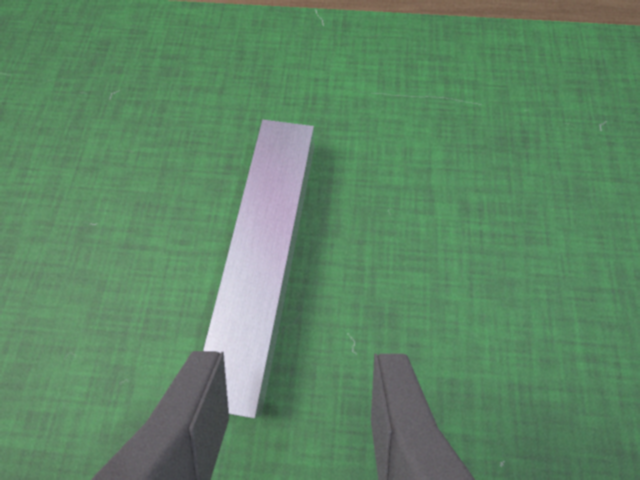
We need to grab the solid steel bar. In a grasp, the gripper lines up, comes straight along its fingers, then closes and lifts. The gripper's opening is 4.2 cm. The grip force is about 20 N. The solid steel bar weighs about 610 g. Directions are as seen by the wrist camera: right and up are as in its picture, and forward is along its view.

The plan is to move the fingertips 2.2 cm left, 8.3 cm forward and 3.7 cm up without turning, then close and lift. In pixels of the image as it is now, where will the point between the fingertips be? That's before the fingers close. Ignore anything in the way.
(262, 251)

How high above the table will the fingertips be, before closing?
1.2 cm

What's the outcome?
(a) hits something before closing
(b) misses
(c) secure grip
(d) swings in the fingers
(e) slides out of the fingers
c
